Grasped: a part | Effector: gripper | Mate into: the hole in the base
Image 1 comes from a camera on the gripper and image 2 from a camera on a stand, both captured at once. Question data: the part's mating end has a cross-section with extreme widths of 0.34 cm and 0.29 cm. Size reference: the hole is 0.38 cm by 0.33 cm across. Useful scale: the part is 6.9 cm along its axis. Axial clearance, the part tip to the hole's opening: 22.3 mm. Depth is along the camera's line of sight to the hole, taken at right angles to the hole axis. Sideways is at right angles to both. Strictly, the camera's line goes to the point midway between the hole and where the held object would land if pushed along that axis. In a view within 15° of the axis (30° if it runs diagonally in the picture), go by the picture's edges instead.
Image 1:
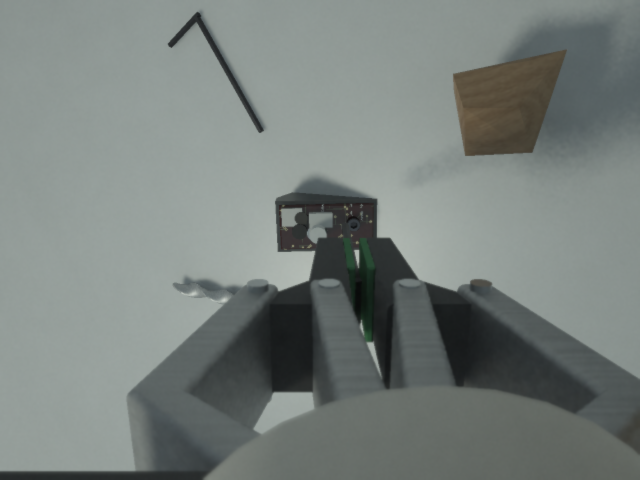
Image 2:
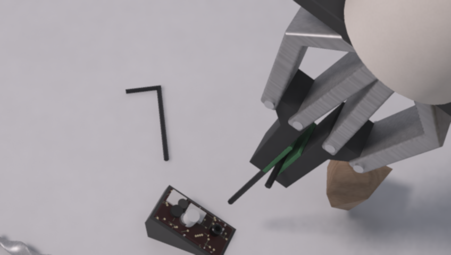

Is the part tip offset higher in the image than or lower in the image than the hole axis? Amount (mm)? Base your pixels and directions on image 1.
Higher, 6 mm
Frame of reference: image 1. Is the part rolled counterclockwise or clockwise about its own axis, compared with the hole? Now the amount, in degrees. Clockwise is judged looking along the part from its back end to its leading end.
Can't tell exactly from this view: somewhere between 27 degrees clockwise and 6 degrees counterclockwise. A closer look or another angle would help.
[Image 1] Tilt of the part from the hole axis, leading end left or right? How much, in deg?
0 degrees
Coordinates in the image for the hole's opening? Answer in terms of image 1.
[353, 225]
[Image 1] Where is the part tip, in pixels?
[344, 225]
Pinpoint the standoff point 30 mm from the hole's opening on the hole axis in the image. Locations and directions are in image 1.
[358, 244]
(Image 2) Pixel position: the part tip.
[230, 202]
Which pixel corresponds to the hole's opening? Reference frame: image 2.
[217, 228]
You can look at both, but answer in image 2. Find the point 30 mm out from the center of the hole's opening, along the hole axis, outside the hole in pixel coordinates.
[239, 210]
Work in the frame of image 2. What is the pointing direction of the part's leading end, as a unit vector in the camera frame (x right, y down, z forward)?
[-0.40, 0.46, 0.80]
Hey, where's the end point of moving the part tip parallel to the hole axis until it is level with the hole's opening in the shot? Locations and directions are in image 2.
[214, 216]
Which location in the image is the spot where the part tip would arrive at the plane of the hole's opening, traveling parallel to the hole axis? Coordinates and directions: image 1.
[342, 213]
